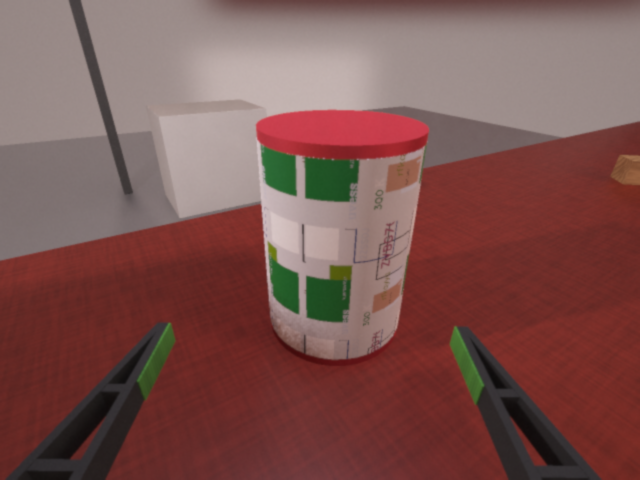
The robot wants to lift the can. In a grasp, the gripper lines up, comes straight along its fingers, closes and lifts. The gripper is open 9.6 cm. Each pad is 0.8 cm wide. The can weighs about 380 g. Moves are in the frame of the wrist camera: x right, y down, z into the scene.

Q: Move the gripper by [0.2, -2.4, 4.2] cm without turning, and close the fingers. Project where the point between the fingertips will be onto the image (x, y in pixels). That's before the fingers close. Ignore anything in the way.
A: [319, 257]

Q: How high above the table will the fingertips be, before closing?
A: 5.3 cm

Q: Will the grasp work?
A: No.

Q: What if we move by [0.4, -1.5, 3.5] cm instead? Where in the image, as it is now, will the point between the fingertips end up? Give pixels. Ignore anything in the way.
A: [323, 277]

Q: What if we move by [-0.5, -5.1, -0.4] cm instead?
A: [297, 184]

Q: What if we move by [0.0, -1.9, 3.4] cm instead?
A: [314, 270]

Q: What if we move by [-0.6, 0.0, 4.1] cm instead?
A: [302, 309]
